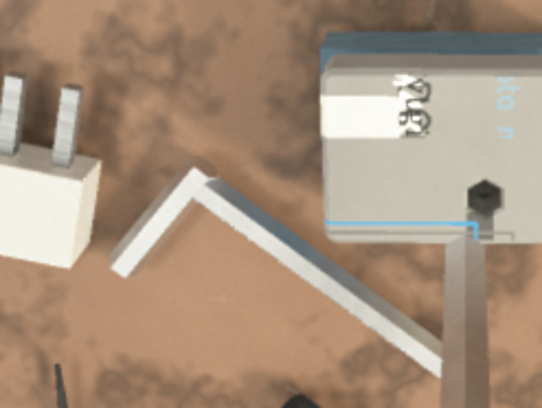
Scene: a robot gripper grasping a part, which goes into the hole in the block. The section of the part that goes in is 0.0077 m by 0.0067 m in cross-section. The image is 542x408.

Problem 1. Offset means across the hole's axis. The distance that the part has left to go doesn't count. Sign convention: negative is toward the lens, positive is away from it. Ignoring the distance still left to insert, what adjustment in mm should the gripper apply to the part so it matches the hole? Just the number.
3.3

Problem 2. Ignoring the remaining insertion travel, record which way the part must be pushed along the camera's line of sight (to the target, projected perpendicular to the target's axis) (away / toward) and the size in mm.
Away, 3.3 mm

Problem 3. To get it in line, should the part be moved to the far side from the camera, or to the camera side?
To the far side from the camera, 3.3 mm.

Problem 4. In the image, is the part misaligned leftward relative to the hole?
Yes

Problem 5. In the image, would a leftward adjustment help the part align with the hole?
No

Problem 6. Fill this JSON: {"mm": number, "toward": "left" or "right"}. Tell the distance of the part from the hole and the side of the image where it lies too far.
{"mm": 3.8, "toward": "left"}
